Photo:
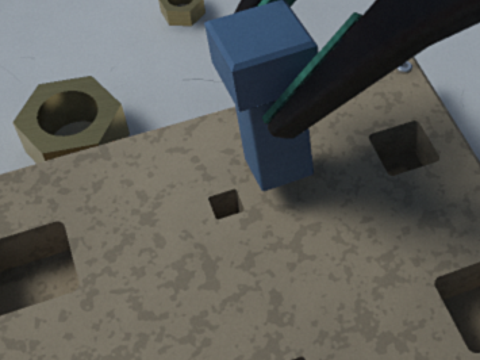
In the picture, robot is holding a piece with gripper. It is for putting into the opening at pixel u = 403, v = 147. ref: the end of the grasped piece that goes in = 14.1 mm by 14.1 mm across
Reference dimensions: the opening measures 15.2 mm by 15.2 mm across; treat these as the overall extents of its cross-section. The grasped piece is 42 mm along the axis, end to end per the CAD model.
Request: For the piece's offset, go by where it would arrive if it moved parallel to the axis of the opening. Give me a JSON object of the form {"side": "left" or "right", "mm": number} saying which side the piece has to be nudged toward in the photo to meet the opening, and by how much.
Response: {"side": "right", "mm": 32.5}
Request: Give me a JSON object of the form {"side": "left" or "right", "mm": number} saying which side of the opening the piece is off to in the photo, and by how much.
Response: {"side": "left", "mm": 32.5}
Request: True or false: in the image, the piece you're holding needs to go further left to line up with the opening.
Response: False
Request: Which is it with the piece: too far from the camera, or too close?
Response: Too close to the camera, 11.7 mm.
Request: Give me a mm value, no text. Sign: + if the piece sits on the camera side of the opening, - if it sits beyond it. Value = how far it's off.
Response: 11.7
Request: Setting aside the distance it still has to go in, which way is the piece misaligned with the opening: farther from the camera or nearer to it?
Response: Nearer
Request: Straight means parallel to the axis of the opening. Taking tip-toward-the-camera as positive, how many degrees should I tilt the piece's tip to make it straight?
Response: -8 degrees
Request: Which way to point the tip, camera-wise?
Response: Away from the camera.
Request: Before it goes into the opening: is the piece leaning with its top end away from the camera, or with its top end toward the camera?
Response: away
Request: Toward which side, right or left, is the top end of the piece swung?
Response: left
